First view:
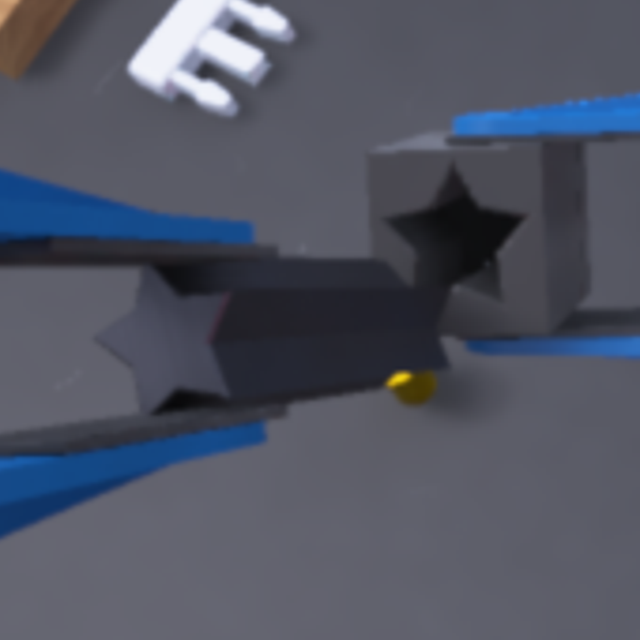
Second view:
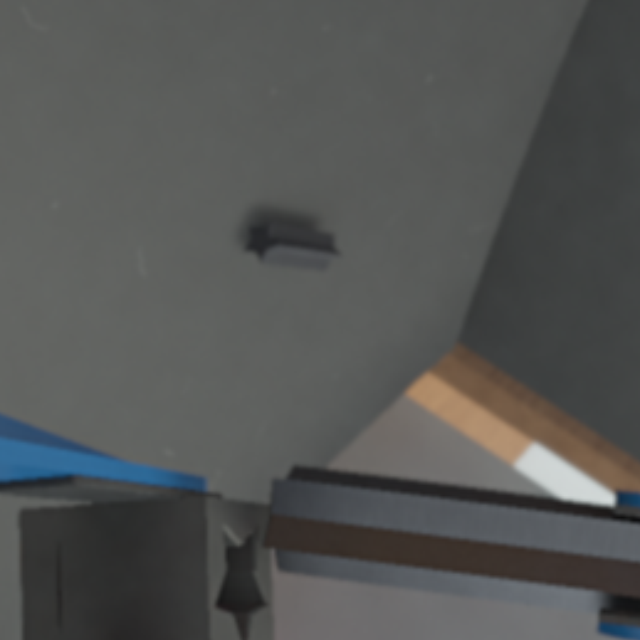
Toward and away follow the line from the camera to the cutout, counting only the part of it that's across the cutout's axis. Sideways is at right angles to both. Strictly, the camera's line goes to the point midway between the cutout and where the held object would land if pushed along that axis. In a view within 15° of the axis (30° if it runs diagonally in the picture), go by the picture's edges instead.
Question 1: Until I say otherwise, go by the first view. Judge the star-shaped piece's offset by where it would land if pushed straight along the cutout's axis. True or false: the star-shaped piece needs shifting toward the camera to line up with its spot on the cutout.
True
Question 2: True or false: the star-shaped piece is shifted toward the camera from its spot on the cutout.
False
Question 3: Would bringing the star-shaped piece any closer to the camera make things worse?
No
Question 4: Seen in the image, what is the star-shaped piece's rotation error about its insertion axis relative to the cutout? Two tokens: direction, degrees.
anticlockwise 15.5
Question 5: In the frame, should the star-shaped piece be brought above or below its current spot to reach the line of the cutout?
Above
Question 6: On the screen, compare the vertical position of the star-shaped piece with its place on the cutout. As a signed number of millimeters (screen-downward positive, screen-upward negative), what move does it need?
-5.5 mm
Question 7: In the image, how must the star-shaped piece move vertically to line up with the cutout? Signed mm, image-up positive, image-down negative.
+5.5 mm
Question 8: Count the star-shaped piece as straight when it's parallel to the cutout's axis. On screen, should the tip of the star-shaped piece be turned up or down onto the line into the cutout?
up
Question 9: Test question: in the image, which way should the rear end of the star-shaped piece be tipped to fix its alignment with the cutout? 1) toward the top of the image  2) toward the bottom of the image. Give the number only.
2
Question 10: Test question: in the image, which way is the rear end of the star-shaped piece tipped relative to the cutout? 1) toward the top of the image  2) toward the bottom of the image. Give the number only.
1
